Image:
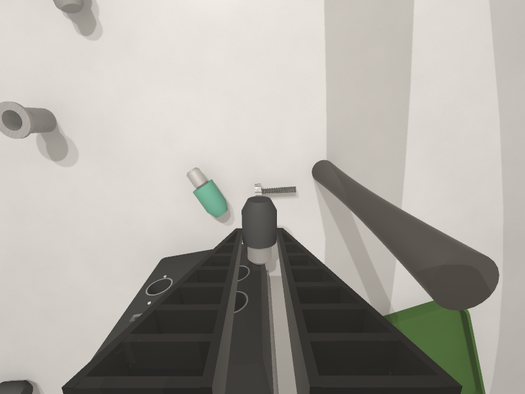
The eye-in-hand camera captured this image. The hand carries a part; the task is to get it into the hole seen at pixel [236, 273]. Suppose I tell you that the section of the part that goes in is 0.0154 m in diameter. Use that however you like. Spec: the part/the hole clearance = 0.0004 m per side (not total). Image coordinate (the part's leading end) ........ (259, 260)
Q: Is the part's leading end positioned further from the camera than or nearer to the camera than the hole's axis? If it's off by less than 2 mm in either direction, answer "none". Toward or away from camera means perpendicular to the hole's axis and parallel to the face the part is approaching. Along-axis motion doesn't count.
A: nearer
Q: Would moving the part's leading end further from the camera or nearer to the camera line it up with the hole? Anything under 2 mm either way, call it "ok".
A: further
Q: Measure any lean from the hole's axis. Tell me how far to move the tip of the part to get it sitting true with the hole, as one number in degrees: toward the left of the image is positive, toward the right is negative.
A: -10°
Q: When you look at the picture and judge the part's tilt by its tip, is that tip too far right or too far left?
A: The tip is too far left.
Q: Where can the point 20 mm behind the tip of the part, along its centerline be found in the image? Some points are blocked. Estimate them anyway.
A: (259, 231)
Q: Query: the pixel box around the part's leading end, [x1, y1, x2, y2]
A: [251, 255, 267, 264]
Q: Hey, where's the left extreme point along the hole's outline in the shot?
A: (224, 276)
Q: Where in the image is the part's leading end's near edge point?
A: (261, 264)
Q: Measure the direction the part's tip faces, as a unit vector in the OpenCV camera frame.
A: [0.01, 0.96, 0.27]
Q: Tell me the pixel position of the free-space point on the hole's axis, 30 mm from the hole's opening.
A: (226, 233)
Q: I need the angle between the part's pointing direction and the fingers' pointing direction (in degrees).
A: 90
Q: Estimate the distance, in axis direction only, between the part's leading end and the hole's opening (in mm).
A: 9.4
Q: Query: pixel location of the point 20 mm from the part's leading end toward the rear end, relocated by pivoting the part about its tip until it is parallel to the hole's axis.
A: (253, 232)
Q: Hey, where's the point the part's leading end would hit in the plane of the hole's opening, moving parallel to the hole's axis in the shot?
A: (262, 272)
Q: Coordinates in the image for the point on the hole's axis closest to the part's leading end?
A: (233, 261)
